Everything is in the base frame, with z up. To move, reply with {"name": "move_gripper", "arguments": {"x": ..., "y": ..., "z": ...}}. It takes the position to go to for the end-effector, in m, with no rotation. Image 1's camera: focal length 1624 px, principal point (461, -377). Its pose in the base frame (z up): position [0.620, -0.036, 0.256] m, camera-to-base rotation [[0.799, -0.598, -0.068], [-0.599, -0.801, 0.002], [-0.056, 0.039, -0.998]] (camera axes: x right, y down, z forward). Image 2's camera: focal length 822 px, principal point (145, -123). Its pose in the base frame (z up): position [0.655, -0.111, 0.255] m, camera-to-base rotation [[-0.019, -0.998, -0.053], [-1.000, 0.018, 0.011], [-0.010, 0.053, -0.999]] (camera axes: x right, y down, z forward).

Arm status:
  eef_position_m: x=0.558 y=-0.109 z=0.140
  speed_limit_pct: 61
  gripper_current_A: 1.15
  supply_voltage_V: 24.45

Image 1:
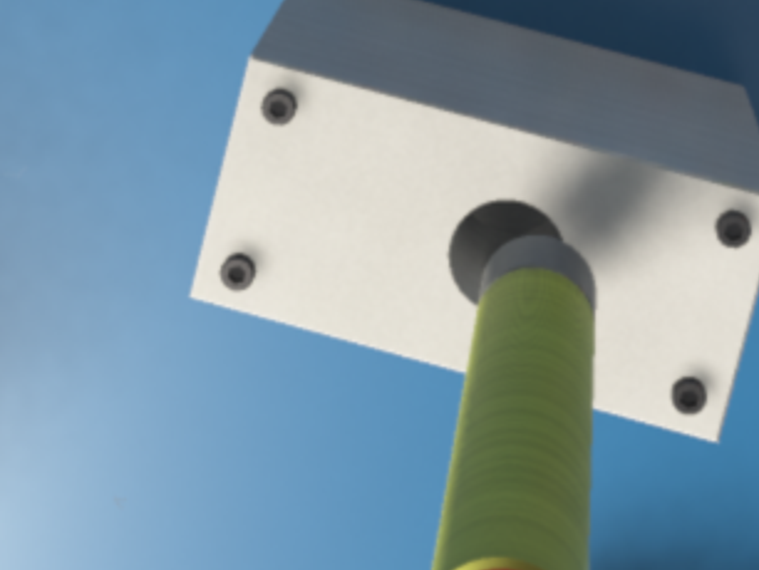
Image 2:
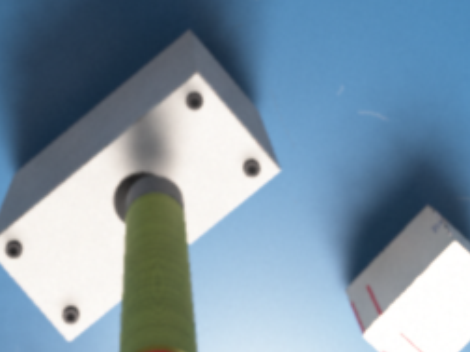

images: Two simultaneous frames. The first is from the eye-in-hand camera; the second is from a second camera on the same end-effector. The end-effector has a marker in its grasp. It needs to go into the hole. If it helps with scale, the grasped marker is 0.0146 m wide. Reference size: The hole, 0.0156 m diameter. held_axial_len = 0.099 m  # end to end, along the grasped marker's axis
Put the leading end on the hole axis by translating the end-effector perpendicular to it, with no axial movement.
{"name": "move_gripper", "arguments": {"x": 0.555, "y": -0.106, "z": 0.140}}
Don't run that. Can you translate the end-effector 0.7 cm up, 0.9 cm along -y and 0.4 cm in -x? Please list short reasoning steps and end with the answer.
Now at x=0.558 y=-0.109 z=0.140
Move by x=-0.004 y=-0.009 z=0.007
x: 0.558 - 0.004 = 0.554
y: -0.109 - 0.009 = -0.118
z: 0.140 + 0.007 = 0.147
Final answer: {"name": "move_gripper", "arguments": {"x": 0.554, "y": -0.118, "z": 0.147}}
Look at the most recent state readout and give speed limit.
61%
